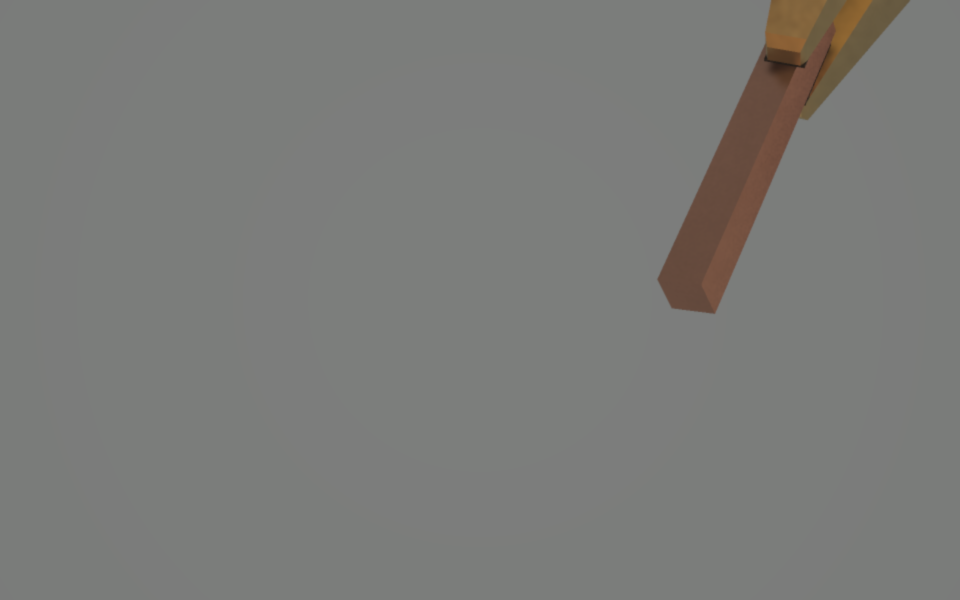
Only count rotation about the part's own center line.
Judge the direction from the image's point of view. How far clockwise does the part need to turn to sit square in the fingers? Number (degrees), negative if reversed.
13

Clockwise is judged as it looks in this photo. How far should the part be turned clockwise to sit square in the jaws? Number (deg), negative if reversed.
13
